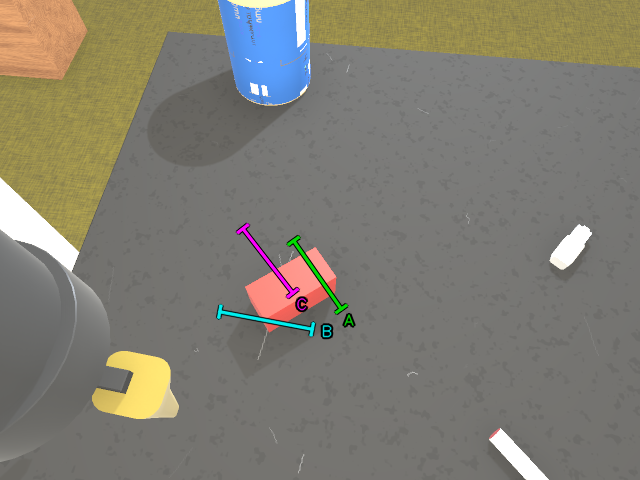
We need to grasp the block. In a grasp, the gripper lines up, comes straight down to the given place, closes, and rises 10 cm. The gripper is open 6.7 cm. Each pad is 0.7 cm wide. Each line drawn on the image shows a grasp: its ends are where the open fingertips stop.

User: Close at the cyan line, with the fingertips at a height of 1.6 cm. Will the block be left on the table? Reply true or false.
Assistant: true
